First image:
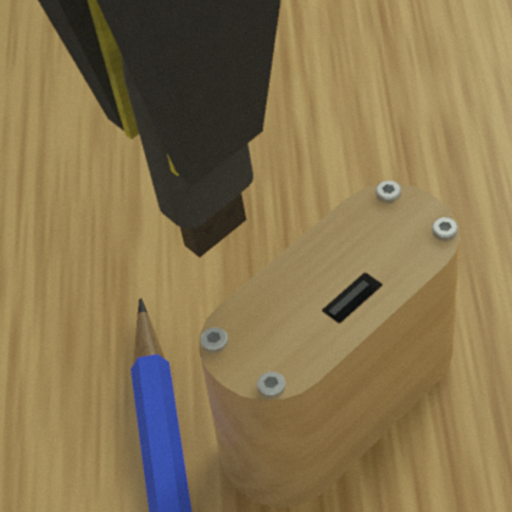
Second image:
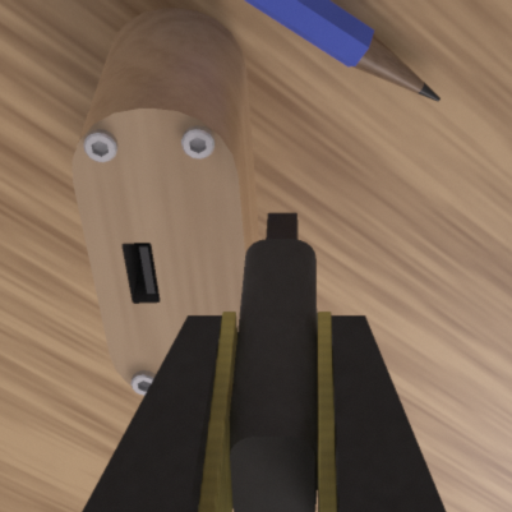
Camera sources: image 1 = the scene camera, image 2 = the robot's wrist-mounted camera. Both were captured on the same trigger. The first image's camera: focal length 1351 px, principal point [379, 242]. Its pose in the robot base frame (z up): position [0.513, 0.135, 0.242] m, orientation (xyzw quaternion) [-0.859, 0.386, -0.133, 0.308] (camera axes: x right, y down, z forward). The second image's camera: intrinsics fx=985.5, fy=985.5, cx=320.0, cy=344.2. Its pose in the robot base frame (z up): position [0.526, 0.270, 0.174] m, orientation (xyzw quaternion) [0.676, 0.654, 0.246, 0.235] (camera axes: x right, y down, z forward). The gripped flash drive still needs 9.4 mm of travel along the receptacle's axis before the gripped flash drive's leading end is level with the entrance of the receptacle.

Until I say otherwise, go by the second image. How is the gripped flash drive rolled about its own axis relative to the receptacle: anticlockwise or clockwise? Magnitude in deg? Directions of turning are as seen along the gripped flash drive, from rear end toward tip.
clockwise, 1.8 degrees
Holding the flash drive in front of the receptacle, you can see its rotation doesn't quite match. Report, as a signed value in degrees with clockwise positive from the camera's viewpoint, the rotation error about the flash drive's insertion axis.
+1.8 degrees
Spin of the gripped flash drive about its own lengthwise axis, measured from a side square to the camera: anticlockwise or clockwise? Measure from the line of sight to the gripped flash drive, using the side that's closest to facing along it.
anticlockwise
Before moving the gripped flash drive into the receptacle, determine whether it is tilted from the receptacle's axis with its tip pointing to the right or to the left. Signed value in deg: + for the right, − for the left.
1.4
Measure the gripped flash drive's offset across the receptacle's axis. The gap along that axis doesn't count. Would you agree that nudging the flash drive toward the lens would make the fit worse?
Yes
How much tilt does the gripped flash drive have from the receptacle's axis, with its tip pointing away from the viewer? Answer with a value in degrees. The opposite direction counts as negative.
2.9
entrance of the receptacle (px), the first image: [352, 297]
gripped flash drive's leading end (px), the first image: [215, 232]
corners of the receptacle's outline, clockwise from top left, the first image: [320, 310], [364, 271], [384, 284], [339, 324]
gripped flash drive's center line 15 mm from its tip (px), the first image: [204, 182]
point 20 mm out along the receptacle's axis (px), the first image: [349, 229]
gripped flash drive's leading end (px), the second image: [283, 246]
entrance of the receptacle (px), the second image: [141, 273]
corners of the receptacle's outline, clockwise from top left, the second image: [121, 243], [151, 242], [160, 302], [132, 303]
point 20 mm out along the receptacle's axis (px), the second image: [126, 351]
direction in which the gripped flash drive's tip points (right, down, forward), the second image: [-0.01, -0.60, 0.80]
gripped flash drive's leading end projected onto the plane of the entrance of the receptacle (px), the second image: [283, 213]
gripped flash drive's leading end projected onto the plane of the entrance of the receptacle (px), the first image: [220, 264]
